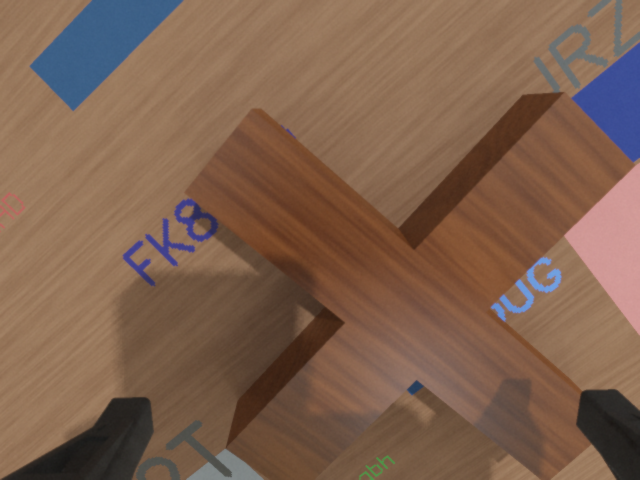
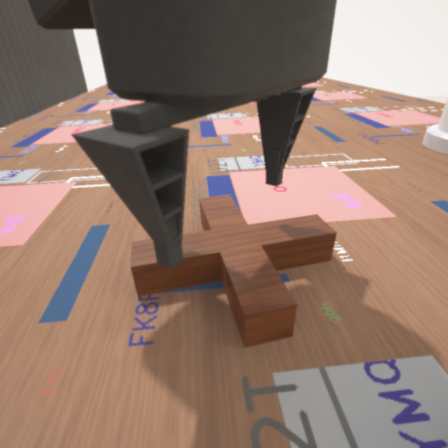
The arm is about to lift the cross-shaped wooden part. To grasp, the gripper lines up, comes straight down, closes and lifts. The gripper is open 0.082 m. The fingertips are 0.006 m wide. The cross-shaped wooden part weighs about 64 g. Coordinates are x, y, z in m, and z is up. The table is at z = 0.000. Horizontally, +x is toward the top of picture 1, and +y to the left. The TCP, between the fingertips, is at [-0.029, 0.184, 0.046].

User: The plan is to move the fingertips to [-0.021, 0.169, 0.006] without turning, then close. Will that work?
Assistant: Yes

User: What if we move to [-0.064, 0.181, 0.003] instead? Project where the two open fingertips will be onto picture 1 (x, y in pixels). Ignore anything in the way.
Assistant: [220, 429] and [495, 424]

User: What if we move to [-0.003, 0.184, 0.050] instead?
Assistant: [132, 297] and [608, 291]
